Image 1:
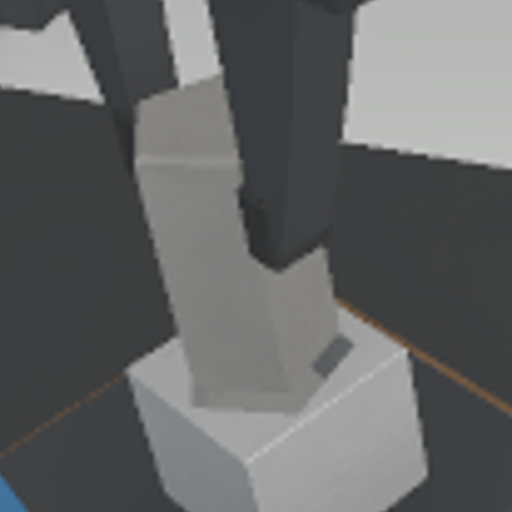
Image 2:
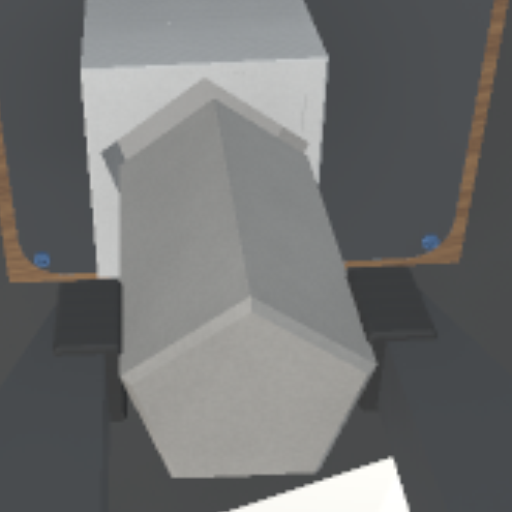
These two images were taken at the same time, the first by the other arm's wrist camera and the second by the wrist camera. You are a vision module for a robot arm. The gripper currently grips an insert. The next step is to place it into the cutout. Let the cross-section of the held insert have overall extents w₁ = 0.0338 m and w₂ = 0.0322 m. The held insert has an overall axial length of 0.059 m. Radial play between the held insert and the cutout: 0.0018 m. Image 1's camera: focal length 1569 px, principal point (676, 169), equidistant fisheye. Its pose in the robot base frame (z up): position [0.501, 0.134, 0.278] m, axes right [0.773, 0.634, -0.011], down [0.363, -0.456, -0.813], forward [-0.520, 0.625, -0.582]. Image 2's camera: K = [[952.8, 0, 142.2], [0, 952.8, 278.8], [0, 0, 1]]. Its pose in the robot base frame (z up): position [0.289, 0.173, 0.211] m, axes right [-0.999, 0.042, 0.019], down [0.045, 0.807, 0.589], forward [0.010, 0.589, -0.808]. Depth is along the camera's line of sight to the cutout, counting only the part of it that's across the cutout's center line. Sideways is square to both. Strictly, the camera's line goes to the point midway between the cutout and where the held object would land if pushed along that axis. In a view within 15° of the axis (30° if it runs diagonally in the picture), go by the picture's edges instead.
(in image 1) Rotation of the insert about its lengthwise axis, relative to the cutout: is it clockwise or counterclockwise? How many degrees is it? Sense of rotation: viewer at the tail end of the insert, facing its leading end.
0°

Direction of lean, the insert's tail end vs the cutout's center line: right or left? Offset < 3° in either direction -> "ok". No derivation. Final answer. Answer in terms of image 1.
ok

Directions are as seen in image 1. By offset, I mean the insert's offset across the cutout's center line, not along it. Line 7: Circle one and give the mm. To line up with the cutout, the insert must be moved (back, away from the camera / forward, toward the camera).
Forward, toward the camera, 1 mm

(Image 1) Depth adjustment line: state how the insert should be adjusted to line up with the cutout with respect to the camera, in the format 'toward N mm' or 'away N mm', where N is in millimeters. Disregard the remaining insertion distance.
toward 1 mm

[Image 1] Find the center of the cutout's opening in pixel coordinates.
(264, 358)

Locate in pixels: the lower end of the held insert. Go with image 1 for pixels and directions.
(259, 347)

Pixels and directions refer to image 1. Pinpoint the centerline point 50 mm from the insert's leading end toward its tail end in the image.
(215, 156)

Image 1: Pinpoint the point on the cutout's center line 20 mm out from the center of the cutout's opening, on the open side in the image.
(247, 286)

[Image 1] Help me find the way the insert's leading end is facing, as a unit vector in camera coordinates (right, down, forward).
[0.01, 0.81, 0.59]

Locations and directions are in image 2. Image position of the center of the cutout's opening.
(204, 177)

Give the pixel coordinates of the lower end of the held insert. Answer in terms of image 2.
(213, 184)

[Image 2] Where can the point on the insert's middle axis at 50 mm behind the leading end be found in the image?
(241, 361)

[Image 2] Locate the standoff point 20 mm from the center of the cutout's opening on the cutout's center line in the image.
(213, 236)

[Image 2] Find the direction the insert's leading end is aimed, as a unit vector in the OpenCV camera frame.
[-0.02, -0.58, 0.81]

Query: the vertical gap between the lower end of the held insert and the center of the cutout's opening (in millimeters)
2 mm

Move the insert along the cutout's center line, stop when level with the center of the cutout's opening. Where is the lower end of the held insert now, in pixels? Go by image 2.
(212, 178)

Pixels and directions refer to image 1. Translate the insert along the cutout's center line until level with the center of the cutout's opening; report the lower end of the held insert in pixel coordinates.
(261, 354)
